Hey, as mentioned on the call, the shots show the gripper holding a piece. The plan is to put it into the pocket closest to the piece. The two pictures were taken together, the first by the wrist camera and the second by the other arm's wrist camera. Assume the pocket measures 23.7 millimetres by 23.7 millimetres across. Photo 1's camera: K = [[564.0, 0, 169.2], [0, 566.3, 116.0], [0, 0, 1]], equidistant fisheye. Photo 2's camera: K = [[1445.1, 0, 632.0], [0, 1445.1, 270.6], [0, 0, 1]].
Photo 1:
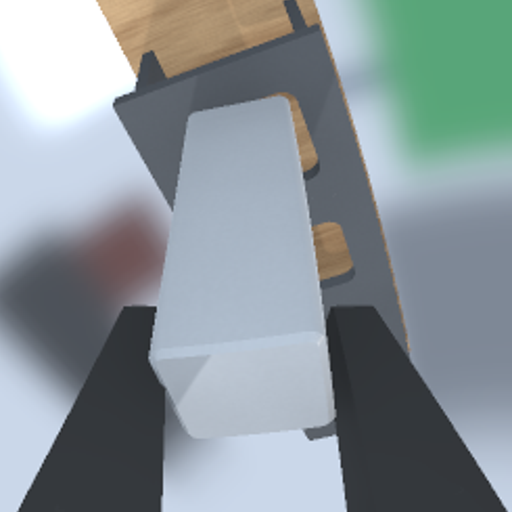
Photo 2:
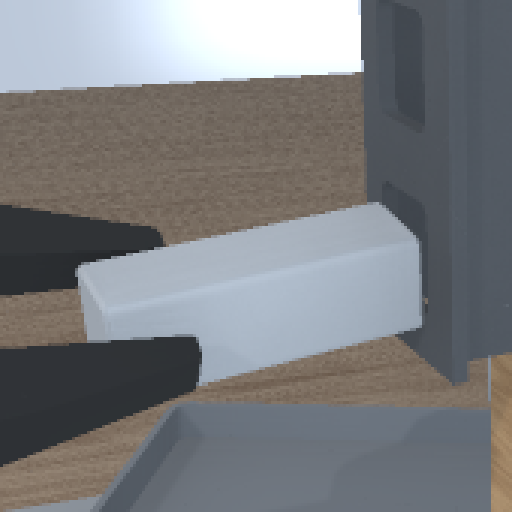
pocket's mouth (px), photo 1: (256, 151)
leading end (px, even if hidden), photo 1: (246, 146)
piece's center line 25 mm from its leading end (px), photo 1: (248, 221)
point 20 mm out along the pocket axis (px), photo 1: (264, 214)
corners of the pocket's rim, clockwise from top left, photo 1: (183, 125), (292, 87), (323, 175), (224, 207)
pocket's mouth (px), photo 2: (404, 247)
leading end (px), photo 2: (402, 263)
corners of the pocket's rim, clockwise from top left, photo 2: (381, 177), (426, 206), (428, 320), (384, 285)
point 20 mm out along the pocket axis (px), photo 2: (309, 261)
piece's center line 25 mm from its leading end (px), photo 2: (284, 291)
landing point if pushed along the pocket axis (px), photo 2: (407, 262)
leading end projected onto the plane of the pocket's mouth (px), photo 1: (246, 143)

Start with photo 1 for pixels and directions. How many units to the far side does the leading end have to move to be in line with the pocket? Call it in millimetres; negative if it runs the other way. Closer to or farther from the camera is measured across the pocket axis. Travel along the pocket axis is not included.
2.5

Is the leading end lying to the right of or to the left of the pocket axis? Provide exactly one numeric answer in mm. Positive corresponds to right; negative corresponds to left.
-1.9

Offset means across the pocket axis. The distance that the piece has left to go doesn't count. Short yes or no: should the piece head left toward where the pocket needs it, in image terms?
No

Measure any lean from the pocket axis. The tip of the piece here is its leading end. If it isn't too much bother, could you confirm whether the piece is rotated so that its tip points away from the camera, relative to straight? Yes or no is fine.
Yes

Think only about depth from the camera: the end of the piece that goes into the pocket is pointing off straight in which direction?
Away from the camera

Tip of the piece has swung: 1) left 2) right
2

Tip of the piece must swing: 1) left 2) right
1

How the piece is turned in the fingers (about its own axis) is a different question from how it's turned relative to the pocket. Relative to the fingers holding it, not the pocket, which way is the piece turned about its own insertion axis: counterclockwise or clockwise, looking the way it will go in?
Counterclockwise

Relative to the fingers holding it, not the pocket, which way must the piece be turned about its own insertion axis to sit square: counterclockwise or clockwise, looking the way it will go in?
Clockwise

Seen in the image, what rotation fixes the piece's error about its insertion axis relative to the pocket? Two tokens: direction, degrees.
anticlockwise 8

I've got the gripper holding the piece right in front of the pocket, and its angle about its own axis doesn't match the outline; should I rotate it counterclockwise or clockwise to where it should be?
Rotate it 8° counterclockwise.

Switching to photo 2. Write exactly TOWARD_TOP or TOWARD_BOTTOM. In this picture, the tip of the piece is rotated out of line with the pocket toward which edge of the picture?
TOWARD_TOP

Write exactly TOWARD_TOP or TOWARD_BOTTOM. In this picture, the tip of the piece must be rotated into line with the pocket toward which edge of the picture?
TOWARD_BOTTOM
